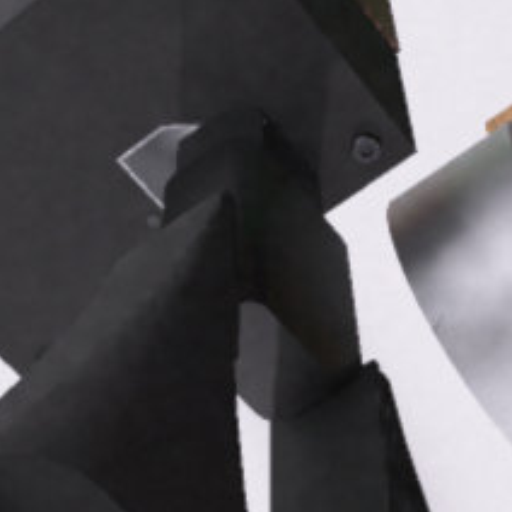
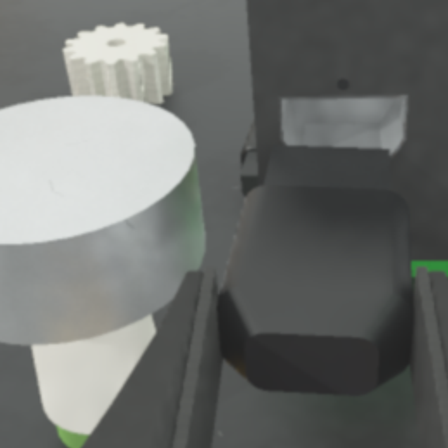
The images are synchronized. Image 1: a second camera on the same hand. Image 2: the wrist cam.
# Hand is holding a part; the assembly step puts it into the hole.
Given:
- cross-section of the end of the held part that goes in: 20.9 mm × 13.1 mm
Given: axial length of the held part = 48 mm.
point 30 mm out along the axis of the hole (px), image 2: (346, 232)
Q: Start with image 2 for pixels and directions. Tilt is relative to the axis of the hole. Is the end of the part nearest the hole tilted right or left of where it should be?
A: right
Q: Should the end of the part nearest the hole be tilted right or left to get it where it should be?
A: left
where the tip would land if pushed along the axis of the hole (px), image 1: (255, 163)
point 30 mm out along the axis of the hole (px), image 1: (192, 289)
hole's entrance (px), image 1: (201, 185)
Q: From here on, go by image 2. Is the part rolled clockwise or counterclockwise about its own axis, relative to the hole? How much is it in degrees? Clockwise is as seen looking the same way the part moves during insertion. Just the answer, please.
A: clockwise, 1 degree
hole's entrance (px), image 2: (343, 133)
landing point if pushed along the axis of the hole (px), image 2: (331, 174)
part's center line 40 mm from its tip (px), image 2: (315, 323)
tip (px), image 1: (255, 166)
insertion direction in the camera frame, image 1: [0.00, -0.54, 0.84]
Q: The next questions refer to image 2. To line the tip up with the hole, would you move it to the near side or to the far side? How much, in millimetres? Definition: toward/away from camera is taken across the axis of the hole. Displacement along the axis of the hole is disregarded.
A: near side, 9 mm
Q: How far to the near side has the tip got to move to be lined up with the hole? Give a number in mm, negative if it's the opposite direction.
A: 9
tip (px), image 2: (331, 177)
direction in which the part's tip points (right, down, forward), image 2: [0.07, -0.55, 0.83]
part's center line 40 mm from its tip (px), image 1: (261, 323)
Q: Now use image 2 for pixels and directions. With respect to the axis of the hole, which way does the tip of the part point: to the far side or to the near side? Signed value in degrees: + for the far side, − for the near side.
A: 1
